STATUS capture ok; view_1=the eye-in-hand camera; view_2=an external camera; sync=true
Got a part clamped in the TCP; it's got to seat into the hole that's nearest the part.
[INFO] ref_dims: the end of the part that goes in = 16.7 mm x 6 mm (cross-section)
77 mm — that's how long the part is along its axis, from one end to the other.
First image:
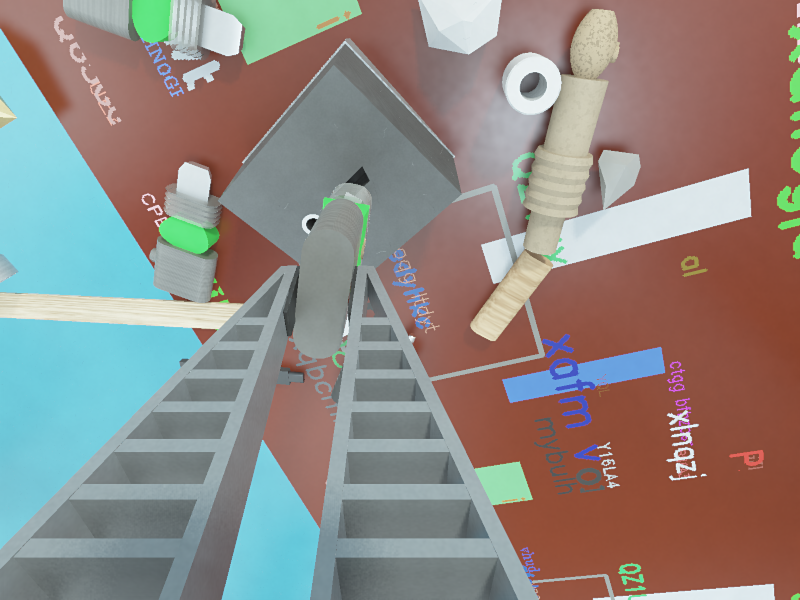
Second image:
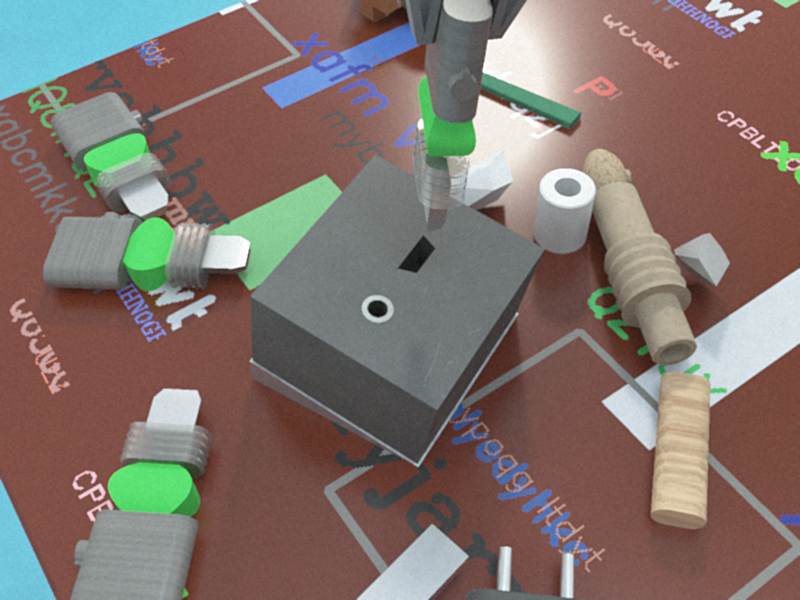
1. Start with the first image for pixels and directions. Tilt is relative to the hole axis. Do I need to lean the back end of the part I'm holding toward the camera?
No.
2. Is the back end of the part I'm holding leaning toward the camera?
Yes.
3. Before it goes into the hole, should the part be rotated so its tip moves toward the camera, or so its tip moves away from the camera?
It should be rotated so its tip moves toward the camera.
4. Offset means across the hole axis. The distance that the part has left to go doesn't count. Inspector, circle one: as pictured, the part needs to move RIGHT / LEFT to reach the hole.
Left
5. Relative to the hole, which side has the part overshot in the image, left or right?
Right
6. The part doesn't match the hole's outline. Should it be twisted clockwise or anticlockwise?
clockwise
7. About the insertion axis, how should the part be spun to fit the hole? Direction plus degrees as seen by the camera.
CW 35°
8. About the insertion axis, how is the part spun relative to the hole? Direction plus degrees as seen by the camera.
CCW 35°
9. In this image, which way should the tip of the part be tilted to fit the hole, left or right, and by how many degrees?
Left, 3 degrees
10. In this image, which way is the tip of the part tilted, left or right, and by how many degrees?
Right, 3 degrees
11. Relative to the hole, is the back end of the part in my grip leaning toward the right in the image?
No
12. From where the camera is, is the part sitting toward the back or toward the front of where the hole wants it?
back
